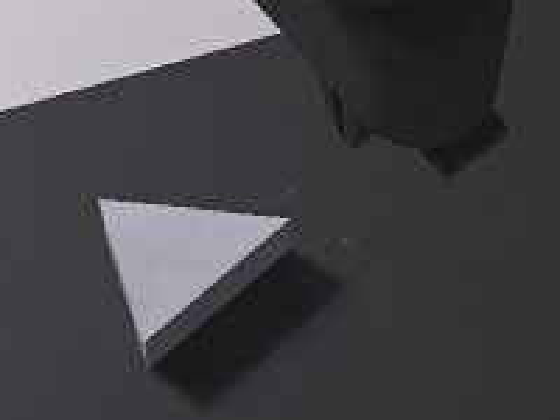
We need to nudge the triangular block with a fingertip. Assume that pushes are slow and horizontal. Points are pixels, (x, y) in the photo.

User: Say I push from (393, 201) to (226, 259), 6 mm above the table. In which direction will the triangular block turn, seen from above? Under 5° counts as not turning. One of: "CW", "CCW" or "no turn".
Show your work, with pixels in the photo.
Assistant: In the photo, it goes mostly left.
The center of mass is at (179, 267). Projected to the push's height, it's at (180, 275).
The push's line passes through the center of mass.
Pushing left, through the center of mass, slides it with almost no turn.
Answer: no turn
